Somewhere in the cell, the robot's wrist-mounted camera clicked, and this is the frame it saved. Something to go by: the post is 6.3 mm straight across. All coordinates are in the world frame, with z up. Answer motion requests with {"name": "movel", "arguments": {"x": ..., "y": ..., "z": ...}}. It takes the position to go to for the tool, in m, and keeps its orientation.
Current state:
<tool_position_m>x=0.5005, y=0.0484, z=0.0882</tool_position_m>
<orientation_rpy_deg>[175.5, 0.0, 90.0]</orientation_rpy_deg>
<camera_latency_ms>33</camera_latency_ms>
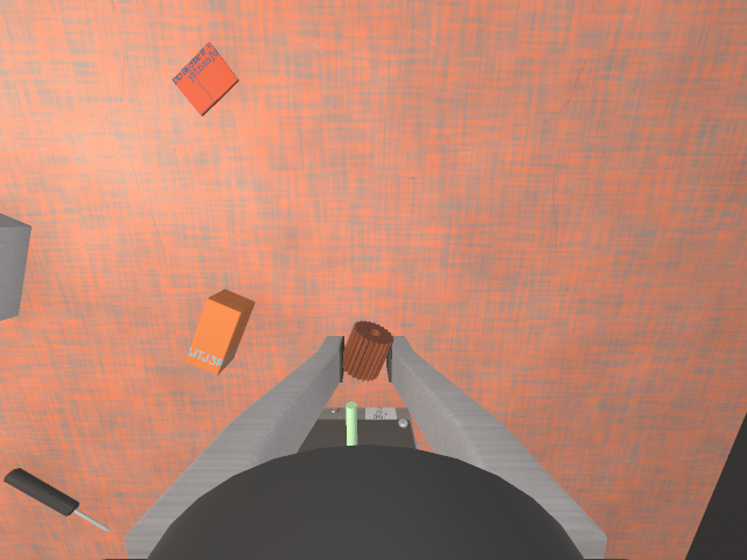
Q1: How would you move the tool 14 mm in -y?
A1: {"name": "movel", "arguments": {"x": 0.5005, "y": 0.0344, "z": 0.0882}}
